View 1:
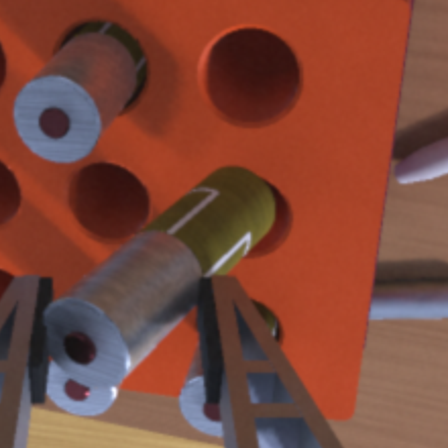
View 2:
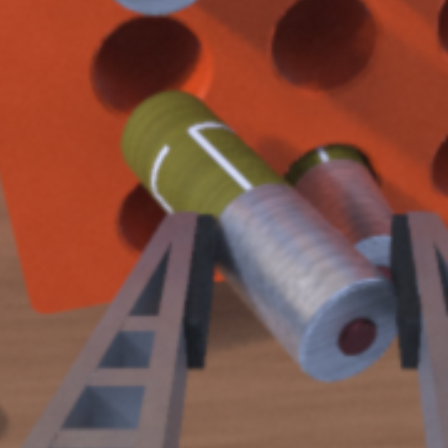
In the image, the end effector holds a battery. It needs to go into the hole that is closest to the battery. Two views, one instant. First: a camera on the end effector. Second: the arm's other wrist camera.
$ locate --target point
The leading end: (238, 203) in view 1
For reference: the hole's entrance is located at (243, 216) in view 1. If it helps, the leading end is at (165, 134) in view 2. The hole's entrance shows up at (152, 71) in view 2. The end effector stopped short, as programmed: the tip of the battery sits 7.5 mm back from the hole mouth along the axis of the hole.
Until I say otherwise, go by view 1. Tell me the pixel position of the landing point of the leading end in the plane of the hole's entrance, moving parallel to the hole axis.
(244, 184)
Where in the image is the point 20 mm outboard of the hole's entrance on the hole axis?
(224, 271)
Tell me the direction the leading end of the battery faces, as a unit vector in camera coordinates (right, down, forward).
[0.51, -0.47, 0.72]
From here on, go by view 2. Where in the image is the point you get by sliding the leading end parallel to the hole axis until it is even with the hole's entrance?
(157, 110)
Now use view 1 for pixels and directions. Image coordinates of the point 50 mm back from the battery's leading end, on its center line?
(82, 345)
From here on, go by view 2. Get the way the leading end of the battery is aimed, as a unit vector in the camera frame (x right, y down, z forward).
[-0.51, -0.53, 0.68]
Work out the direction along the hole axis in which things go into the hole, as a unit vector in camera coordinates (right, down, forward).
[-0.26, -0.57, 0.78]
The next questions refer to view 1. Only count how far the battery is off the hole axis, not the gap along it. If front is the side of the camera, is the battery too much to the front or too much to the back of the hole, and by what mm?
Too much to the front, 6.2 mm.
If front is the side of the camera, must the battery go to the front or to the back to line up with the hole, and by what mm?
To the back, 6.2 mm.
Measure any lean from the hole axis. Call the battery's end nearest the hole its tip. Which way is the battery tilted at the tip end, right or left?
Right
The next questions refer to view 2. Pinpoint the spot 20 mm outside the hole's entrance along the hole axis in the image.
(176, 138)
